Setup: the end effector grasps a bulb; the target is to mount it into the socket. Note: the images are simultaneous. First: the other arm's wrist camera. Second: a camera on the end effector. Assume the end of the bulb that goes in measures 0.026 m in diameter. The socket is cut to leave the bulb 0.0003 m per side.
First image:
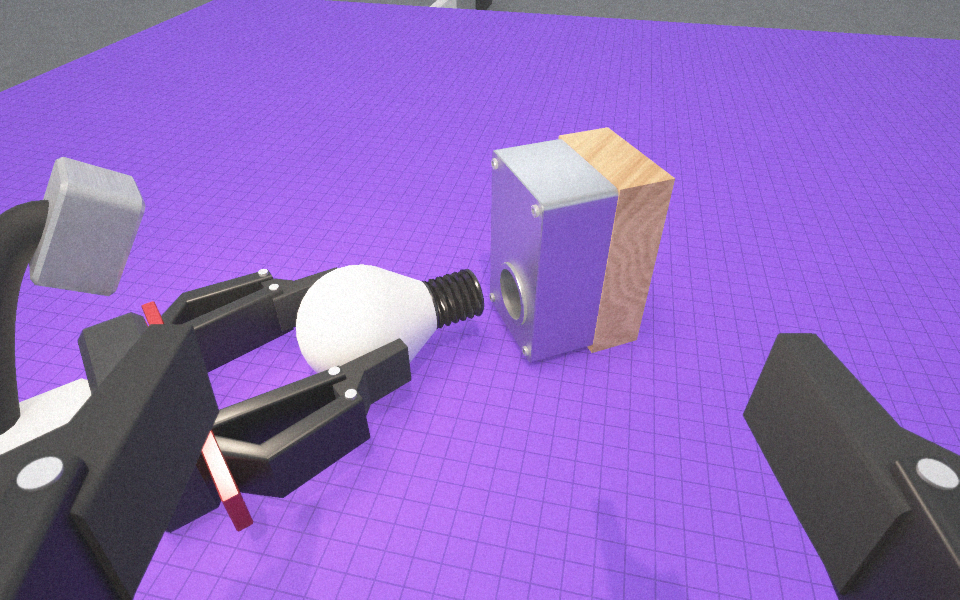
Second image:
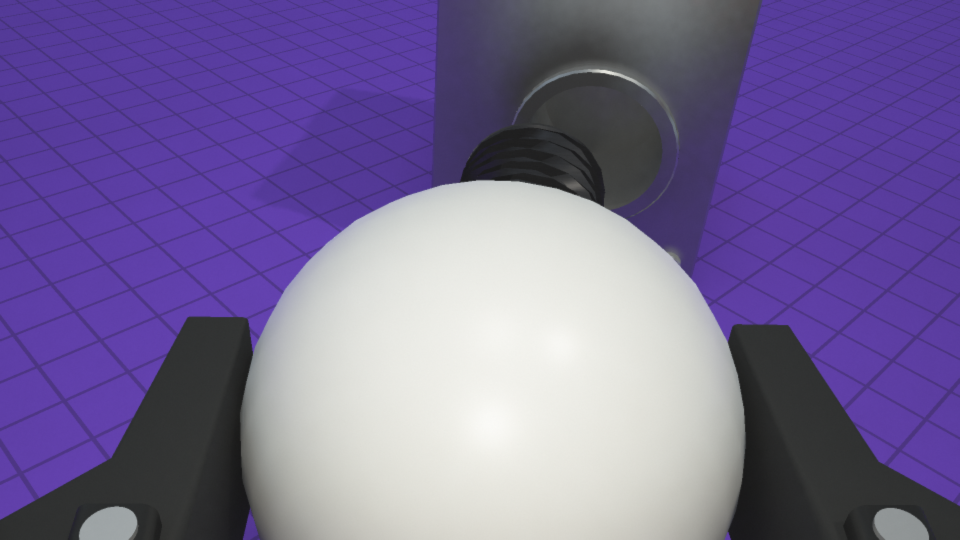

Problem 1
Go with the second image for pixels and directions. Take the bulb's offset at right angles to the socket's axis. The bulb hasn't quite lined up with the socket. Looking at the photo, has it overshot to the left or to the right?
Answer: It has overshot to the left.
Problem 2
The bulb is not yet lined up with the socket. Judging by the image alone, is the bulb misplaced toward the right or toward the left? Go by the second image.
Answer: Toward the left
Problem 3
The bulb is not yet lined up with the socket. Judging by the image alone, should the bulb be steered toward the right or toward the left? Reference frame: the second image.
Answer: Toward the right
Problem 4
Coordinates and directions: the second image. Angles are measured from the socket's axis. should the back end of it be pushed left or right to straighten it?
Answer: left
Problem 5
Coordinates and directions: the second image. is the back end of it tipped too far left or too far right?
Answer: right
